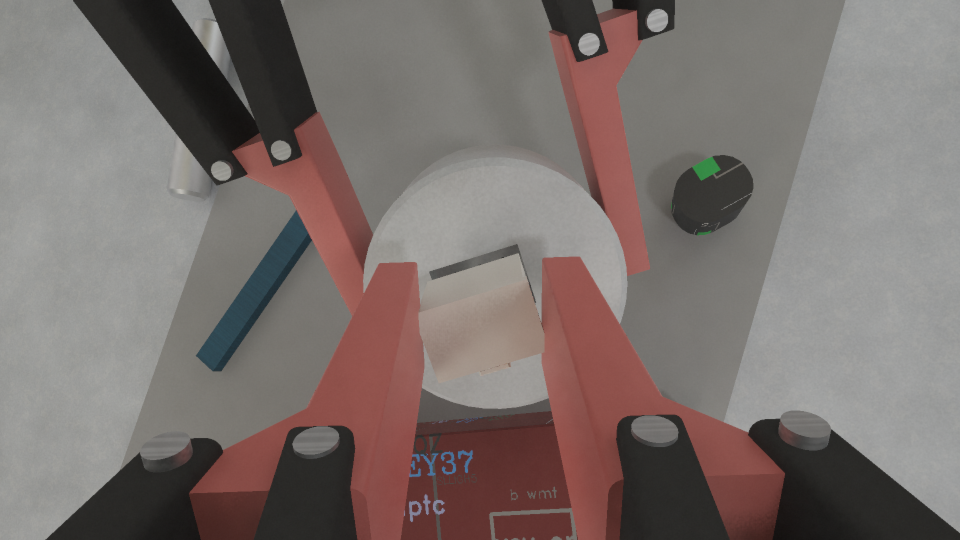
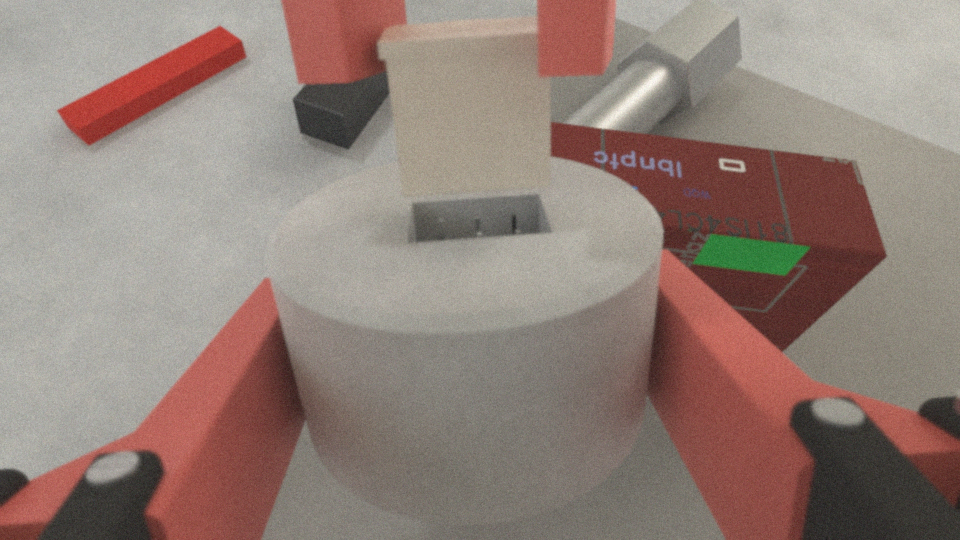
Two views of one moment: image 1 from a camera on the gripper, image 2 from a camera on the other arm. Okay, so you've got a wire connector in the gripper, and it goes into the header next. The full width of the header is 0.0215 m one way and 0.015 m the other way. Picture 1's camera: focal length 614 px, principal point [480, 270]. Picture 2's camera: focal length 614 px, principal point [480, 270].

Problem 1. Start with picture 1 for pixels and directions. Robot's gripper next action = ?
It's lined up and straight, so guide it straight in.
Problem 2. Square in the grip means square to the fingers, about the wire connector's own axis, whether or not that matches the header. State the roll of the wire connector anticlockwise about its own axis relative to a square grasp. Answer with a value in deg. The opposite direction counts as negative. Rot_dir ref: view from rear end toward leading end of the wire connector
+16
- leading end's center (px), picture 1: [482, 296]
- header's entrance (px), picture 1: [482, 287]
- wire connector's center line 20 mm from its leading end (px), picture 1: [481, 330]
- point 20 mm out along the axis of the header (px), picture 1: [481, 317]
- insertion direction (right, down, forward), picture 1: [0.02, -0.28, 0.96]
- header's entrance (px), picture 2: [477, 216]
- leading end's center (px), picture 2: [474, 174]
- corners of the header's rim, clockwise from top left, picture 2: [411, 202], [538, 194], [552, 232], [407, 242]
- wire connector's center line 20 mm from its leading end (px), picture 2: [465, 36]
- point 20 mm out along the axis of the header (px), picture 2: [470, 88]
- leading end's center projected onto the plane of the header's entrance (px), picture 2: [477, 216]
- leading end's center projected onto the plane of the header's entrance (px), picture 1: [483, 287]
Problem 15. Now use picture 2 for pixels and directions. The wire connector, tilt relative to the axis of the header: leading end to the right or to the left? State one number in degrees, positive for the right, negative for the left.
0
